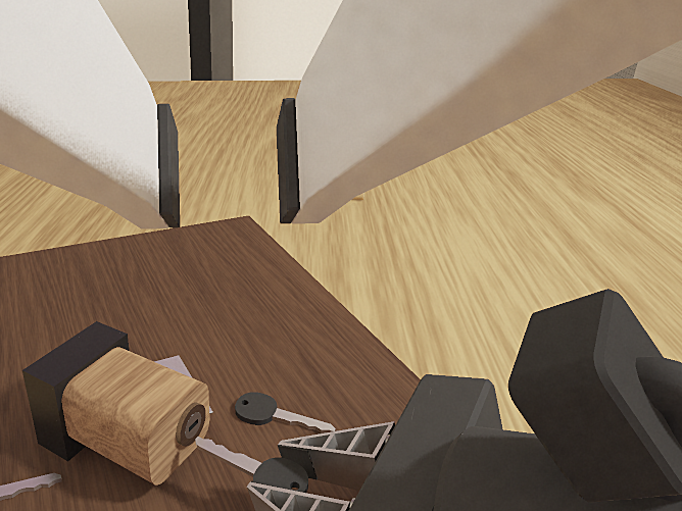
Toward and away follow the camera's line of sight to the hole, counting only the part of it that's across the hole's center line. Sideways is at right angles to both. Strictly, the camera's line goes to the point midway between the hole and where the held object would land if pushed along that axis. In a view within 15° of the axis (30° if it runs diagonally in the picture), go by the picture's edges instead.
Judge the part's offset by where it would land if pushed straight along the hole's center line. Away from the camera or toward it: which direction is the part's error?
Toward the camera.

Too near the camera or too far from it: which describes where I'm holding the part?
Too near the camera.

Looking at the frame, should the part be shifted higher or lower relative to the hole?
Higher

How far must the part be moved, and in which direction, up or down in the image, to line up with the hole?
5.0 mm up
